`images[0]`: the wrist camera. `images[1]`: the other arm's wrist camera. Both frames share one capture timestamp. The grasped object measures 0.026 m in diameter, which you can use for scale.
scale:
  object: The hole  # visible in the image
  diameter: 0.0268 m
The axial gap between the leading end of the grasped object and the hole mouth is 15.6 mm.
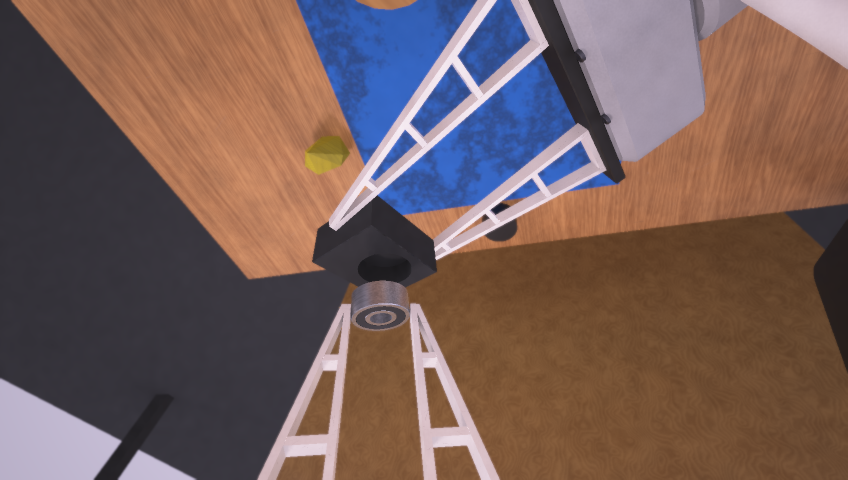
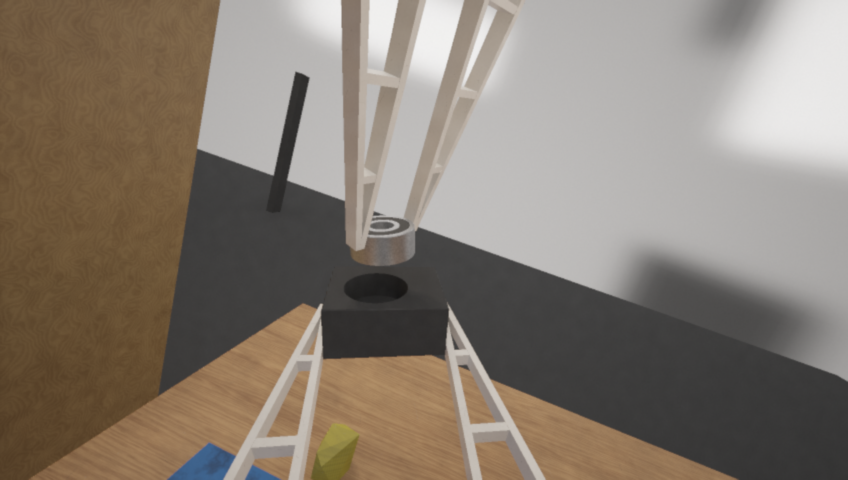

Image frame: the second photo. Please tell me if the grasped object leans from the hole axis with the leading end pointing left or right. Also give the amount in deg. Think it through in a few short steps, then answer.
Leading end at (383, 251)
10 mm back along its center line: (382, 228)
If it were straight, that would be at (383, 228)
The difference has a component of 1.4 px left
At about 2.53 px/mm, that's 1.4 / 2.53 = 0.6 mm
Its back end leans asin(0.6 / 10) = 3° that way, so its leading end points right
Final answer: Right, 3°

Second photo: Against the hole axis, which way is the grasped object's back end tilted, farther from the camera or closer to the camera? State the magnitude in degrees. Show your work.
Leading end at (383, 251)
10 mm back along its center line: (382, 228)
If it were straight, that would be at (383, 228)
The difference has a component of 0.2 px closer to the camera
At about 0.79 px/mm, that's 0.2 / 0.79 = 0.3 mm
Its back end leans asin(0.3 / 10) = 2° that way, so its leading end points farther from the camera
Final answer: Closer, 2°
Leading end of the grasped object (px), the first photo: (379, 295)
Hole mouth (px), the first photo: (385, 270)
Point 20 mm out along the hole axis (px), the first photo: (384, 305)
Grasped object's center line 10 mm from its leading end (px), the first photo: (380, 315)
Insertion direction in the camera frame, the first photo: [-0.08, -0.76, 0.65]
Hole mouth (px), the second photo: (376, 286)
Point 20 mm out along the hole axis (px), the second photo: (376, 242)
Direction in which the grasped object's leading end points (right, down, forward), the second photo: [-0.01, 0.93, 0.36]
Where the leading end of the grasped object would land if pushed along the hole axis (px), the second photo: (382, 286)
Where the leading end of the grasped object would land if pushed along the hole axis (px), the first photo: (380, 268)
